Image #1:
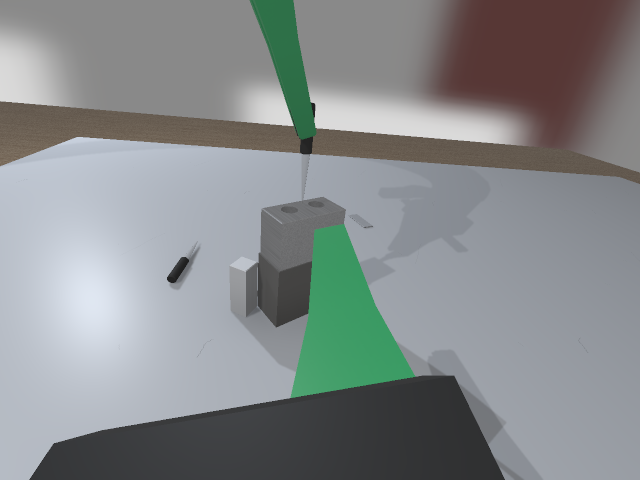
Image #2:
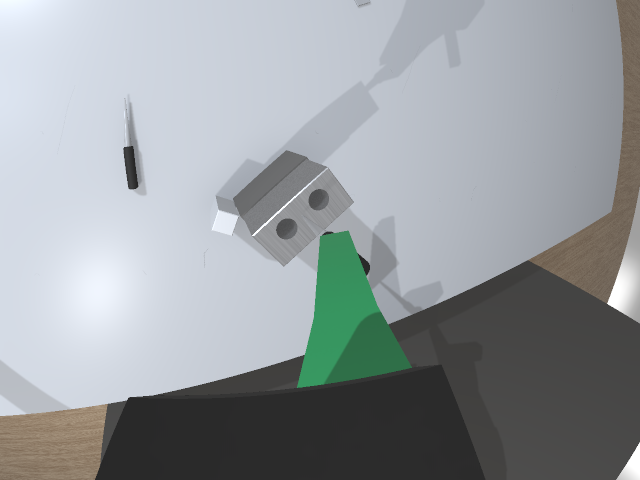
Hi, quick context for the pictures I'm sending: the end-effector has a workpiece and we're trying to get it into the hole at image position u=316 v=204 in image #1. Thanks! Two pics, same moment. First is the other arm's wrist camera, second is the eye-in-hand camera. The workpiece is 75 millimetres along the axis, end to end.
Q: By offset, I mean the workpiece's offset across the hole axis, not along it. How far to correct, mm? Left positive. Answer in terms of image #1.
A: -11.6 mm

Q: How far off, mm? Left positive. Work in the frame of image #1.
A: 11.6 mm

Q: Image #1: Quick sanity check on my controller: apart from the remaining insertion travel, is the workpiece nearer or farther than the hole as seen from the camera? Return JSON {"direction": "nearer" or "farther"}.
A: {"direction": "nearer"}

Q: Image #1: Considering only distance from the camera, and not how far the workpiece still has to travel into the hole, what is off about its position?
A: It is too close to the camera
